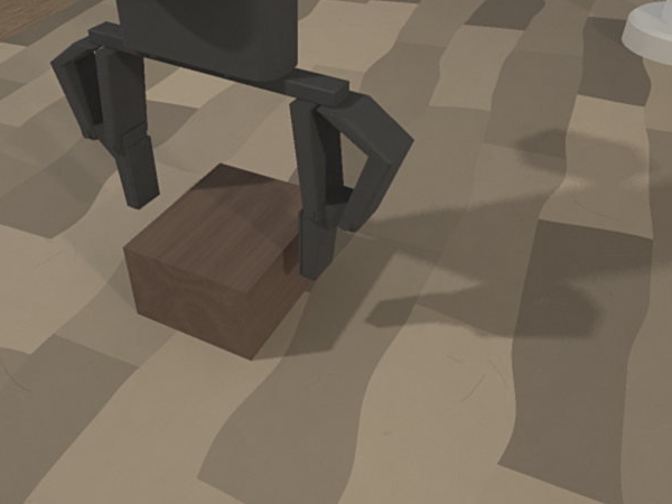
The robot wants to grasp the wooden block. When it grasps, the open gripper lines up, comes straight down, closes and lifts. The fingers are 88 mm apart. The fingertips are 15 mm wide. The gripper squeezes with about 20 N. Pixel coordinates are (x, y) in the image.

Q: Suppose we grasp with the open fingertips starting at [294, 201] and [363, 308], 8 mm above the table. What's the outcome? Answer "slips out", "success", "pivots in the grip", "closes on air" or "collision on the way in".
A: slips out
